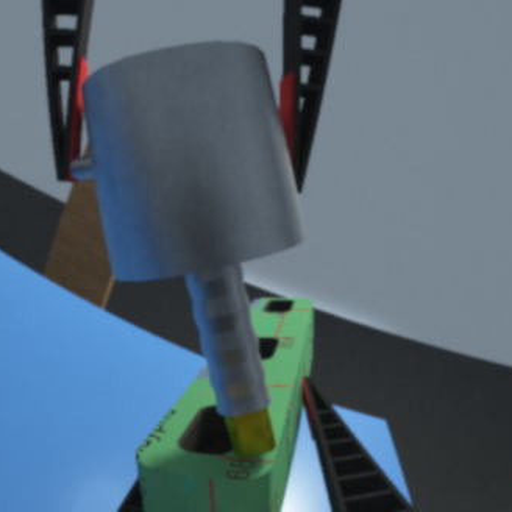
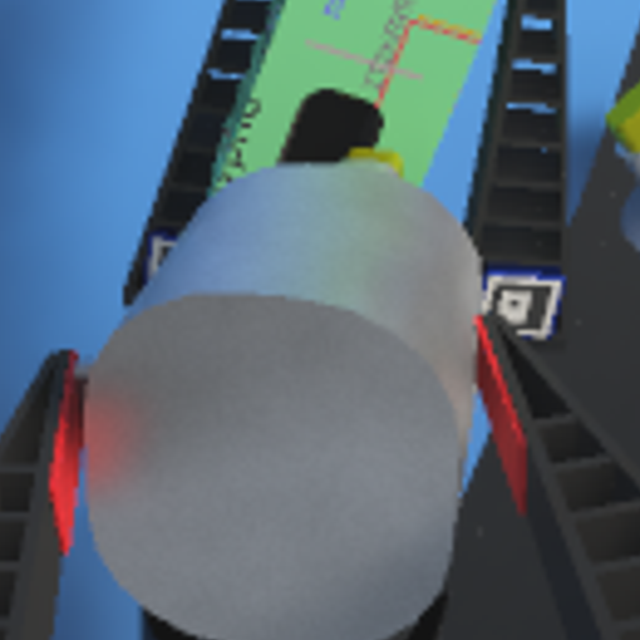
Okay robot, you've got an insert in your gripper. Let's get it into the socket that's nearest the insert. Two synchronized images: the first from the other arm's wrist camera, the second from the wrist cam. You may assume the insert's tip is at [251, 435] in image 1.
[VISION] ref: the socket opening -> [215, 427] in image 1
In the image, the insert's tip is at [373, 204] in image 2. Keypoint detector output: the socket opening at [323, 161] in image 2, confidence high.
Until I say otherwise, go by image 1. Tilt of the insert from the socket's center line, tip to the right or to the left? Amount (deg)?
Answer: 10° right
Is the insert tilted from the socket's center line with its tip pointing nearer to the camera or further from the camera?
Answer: Nearer
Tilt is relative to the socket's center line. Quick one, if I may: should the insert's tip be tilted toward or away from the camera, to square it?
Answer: Away
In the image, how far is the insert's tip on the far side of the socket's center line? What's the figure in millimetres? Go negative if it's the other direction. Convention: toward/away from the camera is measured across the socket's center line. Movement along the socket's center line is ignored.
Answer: -7
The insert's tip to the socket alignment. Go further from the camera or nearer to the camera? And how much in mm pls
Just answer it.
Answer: 7 mm further
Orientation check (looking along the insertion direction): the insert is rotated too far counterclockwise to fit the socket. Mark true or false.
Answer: True
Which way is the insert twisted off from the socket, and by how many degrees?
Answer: Counterclockwise, 19°
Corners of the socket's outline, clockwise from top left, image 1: [204, 405], [248, 409], [228, 454], [176, 448]
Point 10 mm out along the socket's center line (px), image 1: [213, 397]
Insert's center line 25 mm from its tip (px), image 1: [231, 353]
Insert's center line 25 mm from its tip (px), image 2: [353, 260]
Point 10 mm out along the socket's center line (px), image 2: [323, 184]
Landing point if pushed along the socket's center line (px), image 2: [373, 201]
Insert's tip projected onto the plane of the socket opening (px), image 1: [251, 439]
